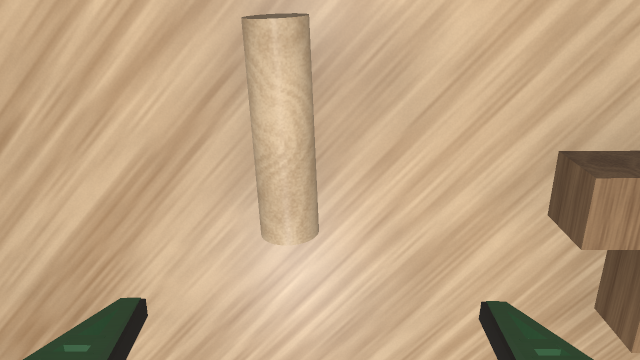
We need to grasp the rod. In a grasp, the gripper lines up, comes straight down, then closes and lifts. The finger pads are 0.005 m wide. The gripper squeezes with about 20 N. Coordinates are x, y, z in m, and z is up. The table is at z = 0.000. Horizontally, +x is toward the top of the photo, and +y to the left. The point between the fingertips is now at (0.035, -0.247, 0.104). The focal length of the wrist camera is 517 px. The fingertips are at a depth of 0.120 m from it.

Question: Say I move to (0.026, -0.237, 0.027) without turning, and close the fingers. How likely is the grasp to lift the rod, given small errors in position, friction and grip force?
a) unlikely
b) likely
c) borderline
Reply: a

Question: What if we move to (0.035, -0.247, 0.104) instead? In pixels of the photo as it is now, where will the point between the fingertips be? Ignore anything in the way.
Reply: (313, 310)

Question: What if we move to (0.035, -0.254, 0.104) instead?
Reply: (342, 308)

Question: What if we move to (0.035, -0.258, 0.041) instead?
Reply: (346, 198)
